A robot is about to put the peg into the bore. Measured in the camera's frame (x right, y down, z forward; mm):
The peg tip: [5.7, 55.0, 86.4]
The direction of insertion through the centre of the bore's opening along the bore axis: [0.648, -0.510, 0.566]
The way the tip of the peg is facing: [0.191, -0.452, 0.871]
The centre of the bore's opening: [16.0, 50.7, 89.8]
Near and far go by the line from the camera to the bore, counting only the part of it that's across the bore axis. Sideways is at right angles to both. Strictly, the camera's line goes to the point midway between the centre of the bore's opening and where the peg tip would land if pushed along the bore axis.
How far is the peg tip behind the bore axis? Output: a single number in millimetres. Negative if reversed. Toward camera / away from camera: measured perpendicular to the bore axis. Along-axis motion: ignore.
1.4
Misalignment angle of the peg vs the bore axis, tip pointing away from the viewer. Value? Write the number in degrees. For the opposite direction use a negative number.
19.4
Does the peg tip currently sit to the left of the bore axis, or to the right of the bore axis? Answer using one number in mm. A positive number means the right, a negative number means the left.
-4.3
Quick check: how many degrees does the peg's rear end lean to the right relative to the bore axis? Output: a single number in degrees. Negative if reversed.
26.1
